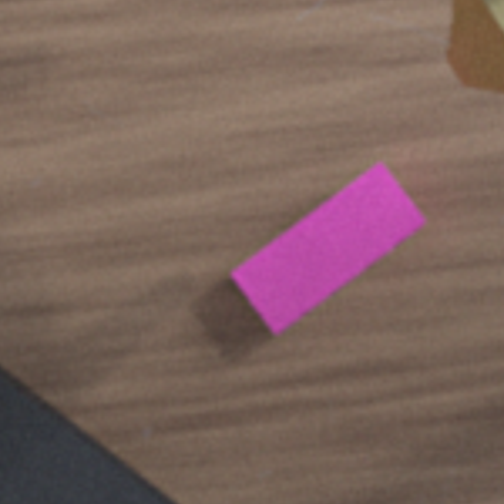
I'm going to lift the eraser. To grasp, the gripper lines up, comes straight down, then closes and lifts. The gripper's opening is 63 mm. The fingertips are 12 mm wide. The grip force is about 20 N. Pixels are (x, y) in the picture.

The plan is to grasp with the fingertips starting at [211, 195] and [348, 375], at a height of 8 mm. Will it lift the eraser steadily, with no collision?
Yes
